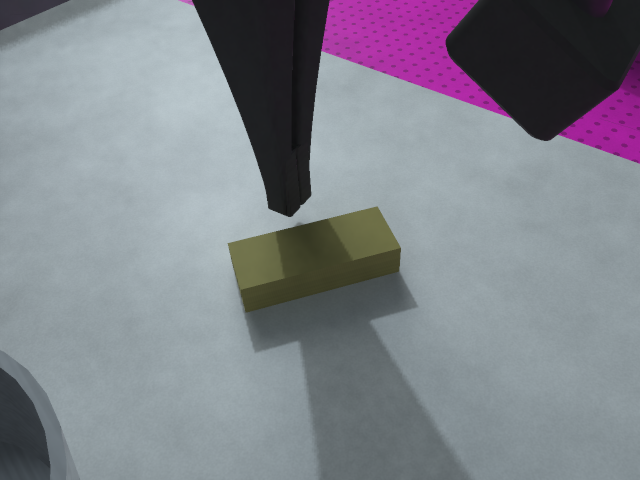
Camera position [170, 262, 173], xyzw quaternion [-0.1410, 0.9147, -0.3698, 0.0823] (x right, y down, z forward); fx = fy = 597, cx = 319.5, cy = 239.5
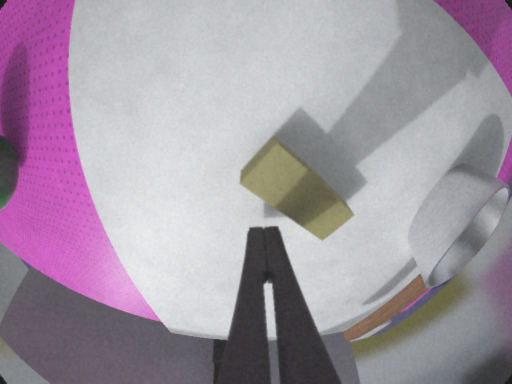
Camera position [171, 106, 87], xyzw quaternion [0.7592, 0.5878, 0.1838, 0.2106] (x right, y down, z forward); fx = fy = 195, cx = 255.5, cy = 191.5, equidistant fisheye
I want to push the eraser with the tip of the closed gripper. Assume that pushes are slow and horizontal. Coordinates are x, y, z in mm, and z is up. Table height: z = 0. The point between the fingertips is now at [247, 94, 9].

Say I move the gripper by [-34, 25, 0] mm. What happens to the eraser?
It slides, and turns clockwise by about 40° (seen from above).

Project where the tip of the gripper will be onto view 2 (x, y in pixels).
[301, 169]

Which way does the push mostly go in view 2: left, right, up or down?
up

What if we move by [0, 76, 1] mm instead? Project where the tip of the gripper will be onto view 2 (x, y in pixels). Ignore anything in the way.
[386, 203]

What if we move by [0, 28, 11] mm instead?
[318, 236]
